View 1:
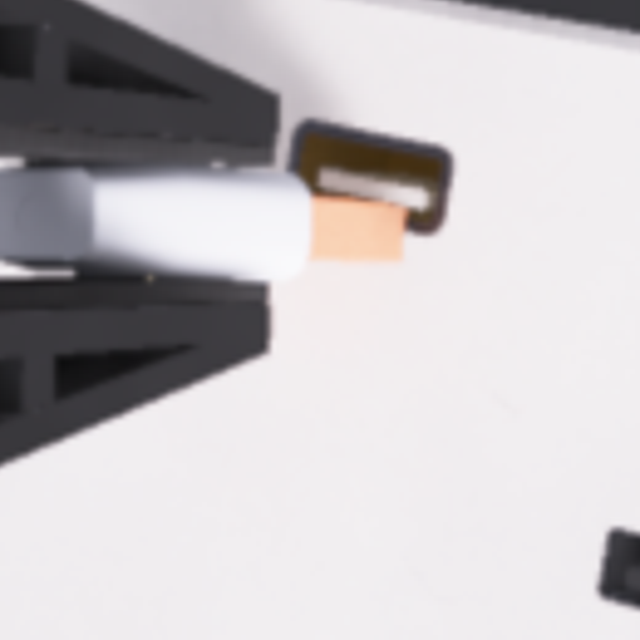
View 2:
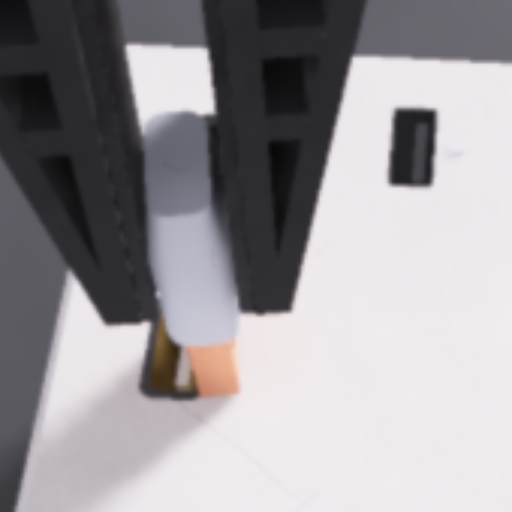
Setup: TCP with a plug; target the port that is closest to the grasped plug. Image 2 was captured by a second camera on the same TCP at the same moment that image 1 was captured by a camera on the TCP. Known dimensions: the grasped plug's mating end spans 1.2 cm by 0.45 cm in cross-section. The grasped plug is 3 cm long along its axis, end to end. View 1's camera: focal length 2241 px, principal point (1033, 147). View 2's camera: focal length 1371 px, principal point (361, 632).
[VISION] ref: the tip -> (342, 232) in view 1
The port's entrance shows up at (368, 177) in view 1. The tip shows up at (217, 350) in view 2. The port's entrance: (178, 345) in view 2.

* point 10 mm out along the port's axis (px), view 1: (288, 172)
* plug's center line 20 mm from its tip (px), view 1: (146, 220)
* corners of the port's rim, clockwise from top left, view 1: (305, 131), (444, 159), (432, 224), (294, 194)
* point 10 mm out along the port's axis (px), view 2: (167, 284)
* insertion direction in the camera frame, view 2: [0.00, 0.45, 0.89]
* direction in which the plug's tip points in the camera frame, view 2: [0.02, 0.36, 0.93]
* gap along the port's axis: 0.7 mm
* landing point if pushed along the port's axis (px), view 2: (218, 354)
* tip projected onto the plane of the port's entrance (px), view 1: (347, 232)
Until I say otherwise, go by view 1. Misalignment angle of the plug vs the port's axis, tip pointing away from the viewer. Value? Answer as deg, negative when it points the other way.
-5
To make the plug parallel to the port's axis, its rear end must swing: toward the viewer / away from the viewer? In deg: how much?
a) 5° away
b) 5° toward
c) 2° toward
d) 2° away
b
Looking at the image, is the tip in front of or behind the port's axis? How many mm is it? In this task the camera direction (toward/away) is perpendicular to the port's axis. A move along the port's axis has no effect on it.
behind, 1.6 mm
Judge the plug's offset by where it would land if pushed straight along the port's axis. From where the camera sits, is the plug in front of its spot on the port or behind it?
behind
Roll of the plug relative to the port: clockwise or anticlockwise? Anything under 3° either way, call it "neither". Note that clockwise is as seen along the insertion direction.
anticlockwise
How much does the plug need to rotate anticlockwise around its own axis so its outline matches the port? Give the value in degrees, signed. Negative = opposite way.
-9
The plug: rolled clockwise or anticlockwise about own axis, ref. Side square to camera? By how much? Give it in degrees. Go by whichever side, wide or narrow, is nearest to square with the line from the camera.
anticlockwise, 2°
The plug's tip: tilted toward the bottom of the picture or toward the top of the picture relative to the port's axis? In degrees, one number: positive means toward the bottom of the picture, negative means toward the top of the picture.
2
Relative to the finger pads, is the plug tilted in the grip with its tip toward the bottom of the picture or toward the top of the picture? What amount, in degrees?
down, 2°
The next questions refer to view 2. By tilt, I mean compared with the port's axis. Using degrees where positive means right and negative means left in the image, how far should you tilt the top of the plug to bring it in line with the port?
2°
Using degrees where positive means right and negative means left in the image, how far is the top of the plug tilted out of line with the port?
-2°
